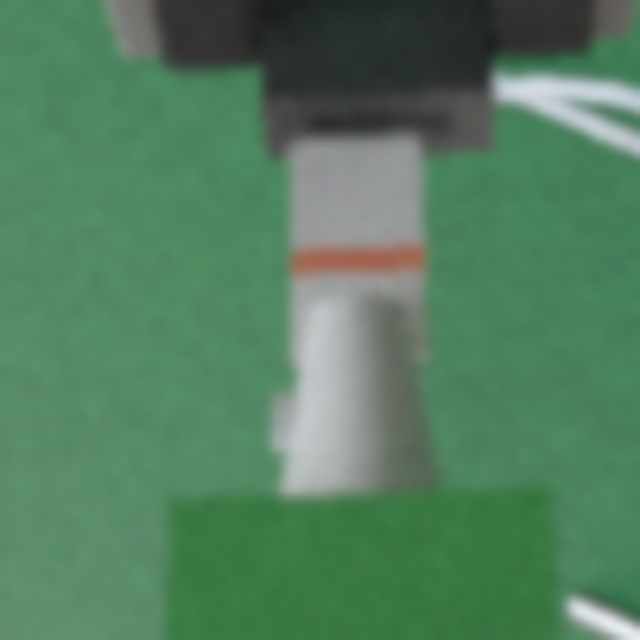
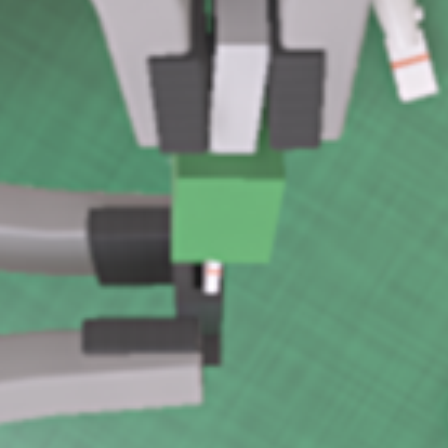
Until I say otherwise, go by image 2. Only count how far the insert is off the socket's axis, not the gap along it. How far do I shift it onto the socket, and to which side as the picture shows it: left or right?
1.9 mm to the left
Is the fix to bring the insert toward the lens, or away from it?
Away from the lens, 1.5 mm.
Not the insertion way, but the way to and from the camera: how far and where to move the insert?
1.5 mm farther from the camera
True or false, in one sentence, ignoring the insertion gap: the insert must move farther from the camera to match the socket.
True, it must move farther from the camera.
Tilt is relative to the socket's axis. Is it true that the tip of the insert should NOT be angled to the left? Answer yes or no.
yes
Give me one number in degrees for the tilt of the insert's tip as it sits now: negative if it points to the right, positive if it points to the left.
+3°
